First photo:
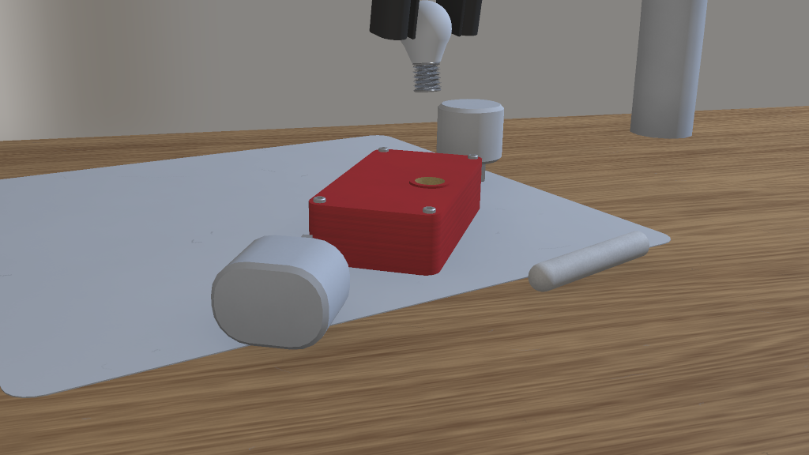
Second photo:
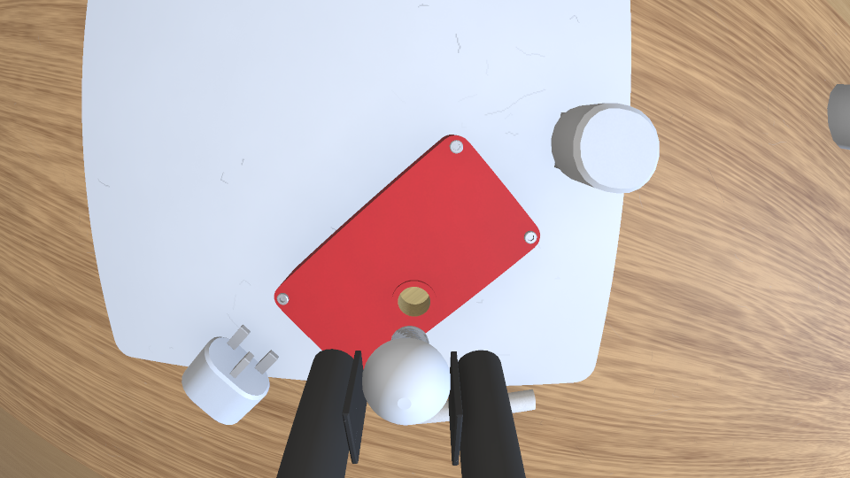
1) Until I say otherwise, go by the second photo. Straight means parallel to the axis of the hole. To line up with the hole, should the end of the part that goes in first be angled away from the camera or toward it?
toward
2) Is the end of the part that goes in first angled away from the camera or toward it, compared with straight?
away
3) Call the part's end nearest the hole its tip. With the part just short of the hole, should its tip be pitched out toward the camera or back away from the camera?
Out toward the camera
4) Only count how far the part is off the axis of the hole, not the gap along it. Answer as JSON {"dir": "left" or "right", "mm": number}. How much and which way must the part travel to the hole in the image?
{"dir": "right", "mm": 0.7}
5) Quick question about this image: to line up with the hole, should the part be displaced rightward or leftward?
It should be displaced rightward.
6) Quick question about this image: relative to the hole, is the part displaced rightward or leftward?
It's displaced leftward.
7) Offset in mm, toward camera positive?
3.3 mm
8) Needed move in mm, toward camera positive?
-3.3 mm
